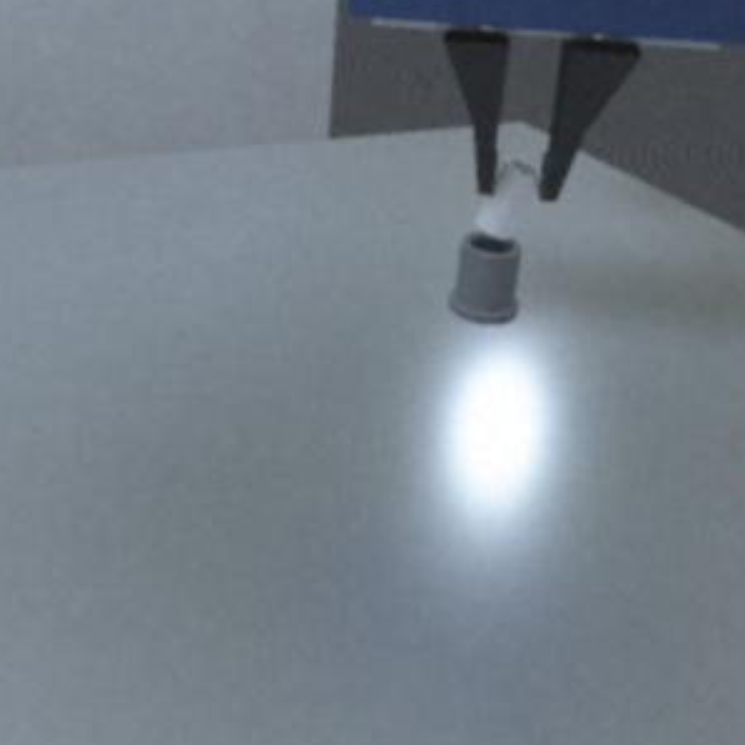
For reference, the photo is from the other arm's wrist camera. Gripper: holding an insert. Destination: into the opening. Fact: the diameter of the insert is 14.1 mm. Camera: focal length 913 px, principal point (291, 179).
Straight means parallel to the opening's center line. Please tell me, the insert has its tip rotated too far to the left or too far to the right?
Too far to the left.

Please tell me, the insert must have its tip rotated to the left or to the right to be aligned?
To the right.
